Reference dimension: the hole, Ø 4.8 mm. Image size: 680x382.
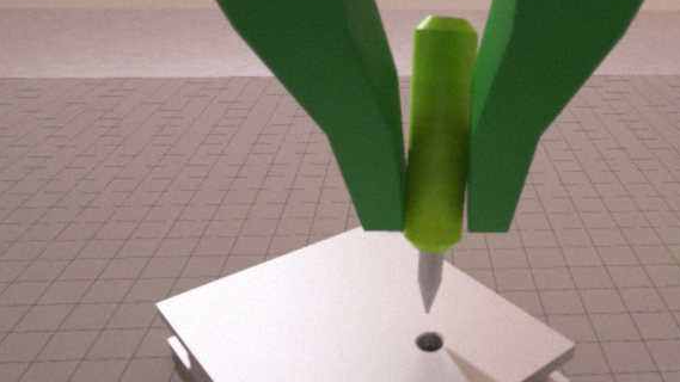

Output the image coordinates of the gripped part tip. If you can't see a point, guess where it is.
(427, 313)
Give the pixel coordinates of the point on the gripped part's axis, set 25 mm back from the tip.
(436, 179)
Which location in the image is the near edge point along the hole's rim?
(430, 350)
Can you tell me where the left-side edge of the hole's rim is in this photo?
(417, 341)
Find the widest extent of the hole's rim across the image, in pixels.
27 px
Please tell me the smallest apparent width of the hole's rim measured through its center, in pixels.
17 px
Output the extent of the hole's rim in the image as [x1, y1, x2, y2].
[417, 333, 443, 350]
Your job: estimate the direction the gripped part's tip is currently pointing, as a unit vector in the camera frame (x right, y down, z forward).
[-0.08, 0.94, 0.32]
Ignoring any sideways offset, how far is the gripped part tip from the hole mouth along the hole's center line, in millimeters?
3.3 mm
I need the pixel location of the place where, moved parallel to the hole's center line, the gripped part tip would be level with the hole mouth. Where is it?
(427, 327)
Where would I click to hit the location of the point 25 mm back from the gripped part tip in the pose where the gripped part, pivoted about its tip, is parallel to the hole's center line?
(425, 190)
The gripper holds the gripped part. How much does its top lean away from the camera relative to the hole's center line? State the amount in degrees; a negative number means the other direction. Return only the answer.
13
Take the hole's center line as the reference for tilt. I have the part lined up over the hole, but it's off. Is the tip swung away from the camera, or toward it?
Toward the camera.
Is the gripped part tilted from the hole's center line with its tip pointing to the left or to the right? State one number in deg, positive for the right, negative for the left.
-4
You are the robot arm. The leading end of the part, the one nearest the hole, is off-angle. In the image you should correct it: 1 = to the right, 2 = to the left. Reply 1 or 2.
1
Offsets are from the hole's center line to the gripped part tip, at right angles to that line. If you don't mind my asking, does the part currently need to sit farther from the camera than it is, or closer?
closer
